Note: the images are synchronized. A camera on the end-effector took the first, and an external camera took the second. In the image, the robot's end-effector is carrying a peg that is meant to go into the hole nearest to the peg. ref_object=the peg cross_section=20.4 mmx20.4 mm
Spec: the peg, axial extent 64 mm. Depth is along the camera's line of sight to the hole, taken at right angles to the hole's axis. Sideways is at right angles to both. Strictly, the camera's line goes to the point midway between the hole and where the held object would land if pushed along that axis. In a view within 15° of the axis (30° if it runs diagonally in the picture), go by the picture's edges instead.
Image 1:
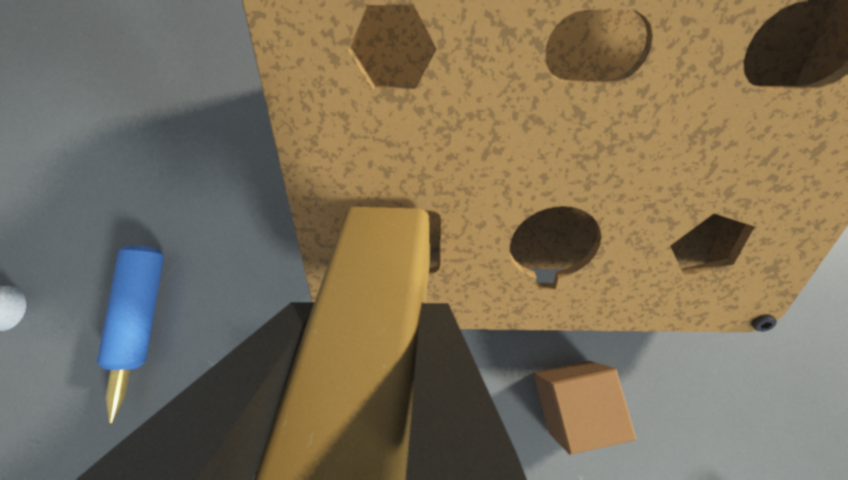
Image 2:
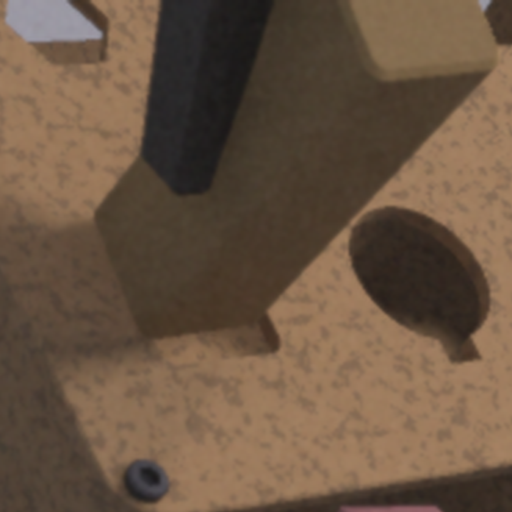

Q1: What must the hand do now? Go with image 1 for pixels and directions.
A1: Tilt the peg's tail end 9 degrees closer to the camera, pivoting on its leading end. Shift the peg 3.4 mm right and 3.1 mm farther from the camera. Then slide it straight in.
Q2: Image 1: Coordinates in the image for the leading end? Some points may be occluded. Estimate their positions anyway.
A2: x=389, y=236
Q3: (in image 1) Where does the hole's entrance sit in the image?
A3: x=401, y=243
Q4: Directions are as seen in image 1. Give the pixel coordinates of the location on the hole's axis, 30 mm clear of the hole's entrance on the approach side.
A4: x=391, y=328
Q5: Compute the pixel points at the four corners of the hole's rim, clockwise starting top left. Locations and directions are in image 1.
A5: x=359, y=210, x=441, y=210, x=440, y=273, x=366, y=273
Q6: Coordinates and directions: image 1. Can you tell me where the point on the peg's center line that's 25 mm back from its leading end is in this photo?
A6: x=373, y=316
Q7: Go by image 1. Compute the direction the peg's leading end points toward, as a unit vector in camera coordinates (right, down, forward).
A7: [0.08, -0.68, 0.72]
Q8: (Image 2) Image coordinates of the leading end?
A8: x=175, y=267
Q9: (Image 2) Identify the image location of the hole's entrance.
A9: x=196, y=296
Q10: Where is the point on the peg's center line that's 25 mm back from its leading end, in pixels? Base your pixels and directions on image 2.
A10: x=259, y=170
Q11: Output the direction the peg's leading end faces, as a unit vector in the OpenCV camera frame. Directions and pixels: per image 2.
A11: [-0.45, 0.28, 0.85]
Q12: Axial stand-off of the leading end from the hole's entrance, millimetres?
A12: 1.9 mm
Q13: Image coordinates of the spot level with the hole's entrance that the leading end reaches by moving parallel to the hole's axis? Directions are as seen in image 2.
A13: x=169, y=276
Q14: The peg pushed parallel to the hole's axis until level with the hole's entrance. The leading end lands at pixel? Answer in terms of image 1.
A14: x=390, y=232
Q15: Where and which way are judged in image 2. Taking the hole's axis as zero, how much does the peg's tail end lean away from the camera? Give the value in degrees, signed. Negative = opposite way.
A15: -8
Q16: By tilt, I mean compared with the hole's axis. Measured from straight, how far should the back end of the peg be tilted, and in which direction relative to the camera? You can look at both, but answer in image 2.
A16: 8°, away from the camera
